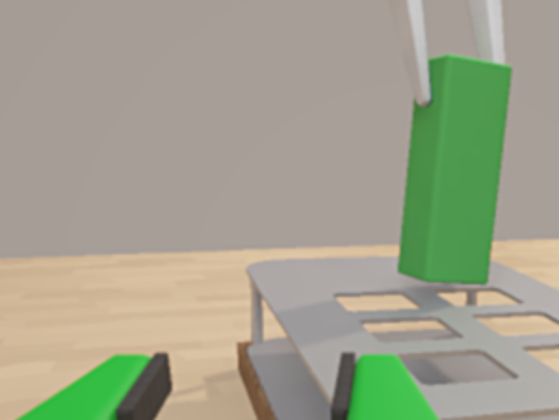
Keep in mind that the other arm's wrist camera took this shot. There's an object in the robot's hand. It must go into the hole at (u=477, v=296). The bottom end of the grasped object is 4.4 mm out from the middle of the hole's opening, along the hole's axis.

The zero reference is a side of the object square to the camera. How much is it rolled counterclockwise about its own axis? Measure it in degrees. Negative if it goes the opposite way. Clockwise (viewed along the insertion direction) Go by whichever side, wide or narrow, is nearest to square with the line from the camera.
27
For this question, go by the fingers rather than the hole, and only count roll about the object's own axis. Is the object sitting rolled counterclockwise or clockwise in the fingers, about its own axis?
Clockwise
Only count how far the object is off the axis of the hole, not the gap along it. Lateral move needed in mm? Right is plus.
12.6 mm
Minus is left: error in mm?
-12.6 mm
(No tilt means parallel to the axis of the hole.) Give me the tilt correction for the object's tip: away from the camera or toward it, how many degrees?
Away from the camera, 6°
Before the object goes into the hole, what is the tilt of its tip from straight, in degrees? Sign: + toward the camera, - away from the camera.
+6°
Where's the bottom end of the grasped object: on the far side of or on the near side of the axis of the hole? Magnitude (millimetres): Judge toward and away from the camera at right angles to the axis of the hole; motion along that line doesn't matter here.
Unclear from this view: somewhere between 1.0 mm to the far side and 13.0 mm to the far side. A closer look or another angle would help.
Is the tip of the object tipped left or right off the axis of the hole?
Left
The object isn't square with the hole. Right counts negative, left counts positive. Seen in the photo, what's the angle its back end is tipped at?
-3°
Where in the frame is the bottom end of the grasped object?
(441,278)
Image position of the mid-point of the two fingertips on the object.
(462,110)
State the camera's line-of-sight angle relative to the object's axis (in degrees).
84
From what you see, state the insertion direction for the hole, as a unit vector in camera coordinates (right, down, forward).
[-0.04, 0.97, 0.25]
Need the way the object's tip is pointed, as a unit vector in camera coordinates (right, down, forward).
[-0.10, 0.98, 0.15]
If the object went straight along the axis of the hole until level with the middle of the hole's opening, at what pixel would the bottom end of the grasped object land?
(441,291)
